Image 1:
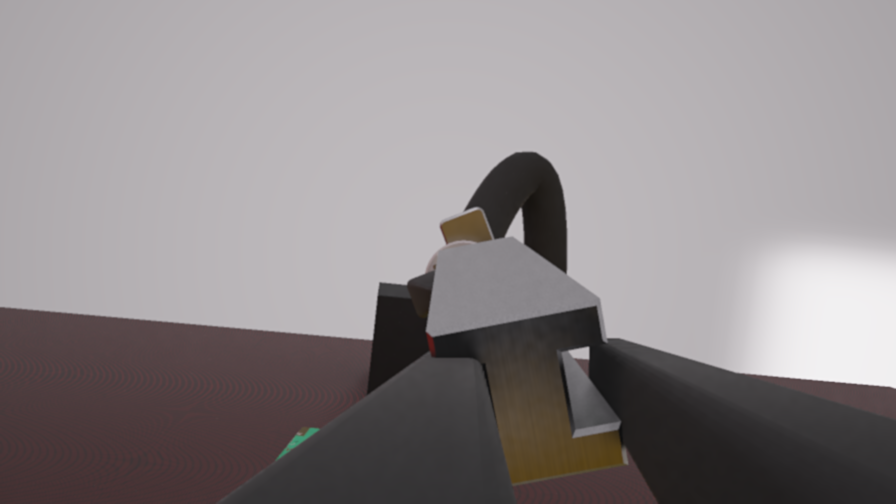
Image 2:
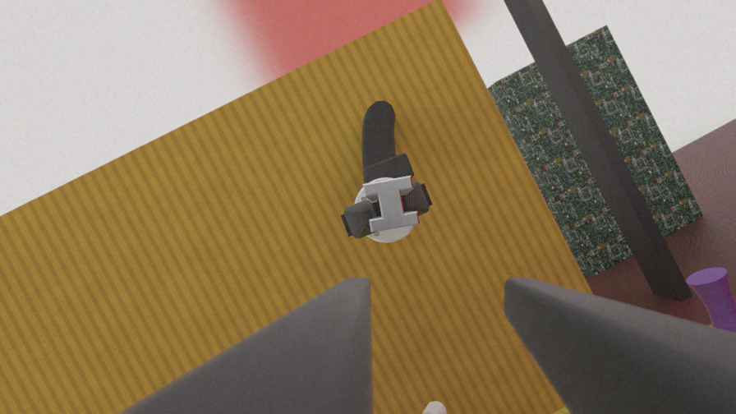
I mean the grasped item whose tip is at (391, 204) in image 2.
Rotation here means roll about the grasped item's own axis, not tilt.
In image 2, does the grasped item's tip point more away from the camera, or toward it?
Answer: toward
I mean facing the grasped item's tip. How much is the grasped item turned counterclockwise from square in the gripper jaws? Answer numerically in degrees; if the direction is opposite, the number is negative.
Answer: -11
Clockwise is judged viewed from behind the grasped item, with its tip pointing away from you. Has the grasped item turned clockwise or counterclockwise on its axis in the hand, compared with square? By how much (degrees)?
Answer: counterclockwise, 11°
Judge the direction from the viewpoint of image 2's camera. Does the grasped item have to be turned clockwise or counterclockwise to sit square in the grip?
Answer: counterclockwise
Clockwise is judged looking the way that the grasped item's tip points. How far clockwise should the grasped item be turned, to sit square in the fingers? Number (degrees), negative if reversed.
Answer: 11
